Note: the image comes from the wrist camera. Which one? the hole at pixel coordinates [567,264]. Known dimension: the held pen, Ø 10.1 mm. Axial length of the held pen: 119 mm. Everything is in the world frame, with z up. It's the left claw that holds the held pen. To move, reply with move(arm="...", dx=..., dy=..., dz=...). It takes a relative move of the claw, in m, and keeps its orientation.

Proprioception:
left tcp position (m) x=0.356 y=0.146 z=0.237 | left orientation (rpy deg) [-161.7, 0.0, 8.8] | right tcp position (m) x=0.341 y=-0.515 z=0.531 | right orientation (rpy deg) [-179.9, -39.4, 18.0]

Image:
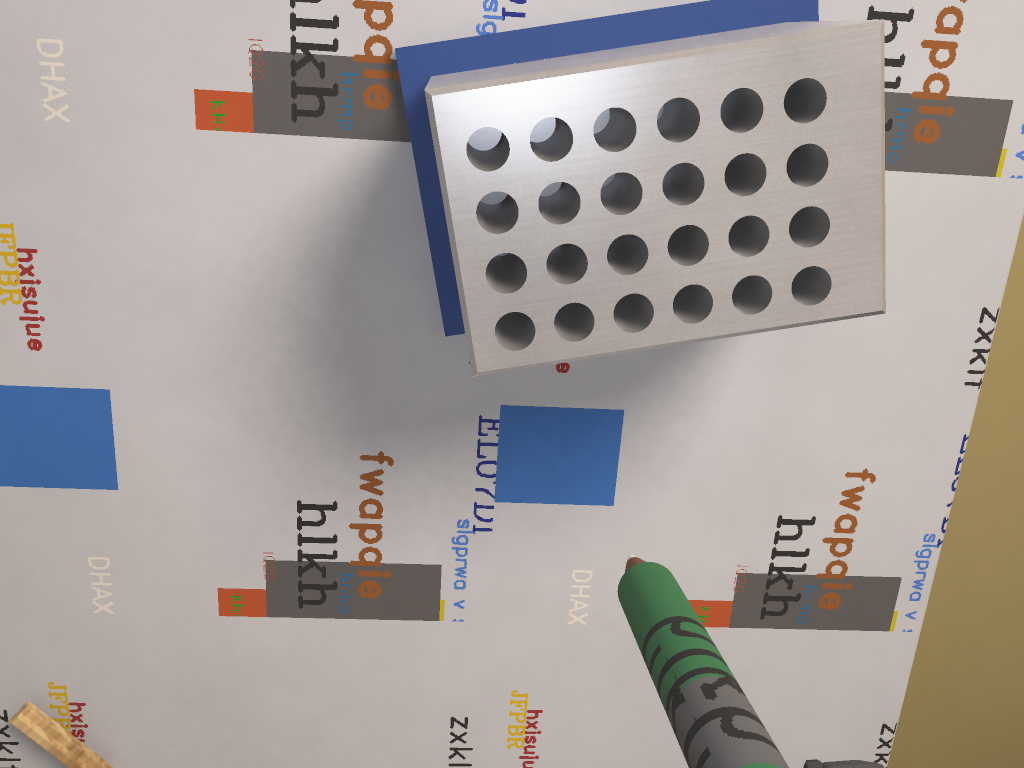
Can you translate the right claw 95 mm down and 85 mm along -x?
move(arm="right", dx=-0.085, dy=0.000, dz=-0.095)
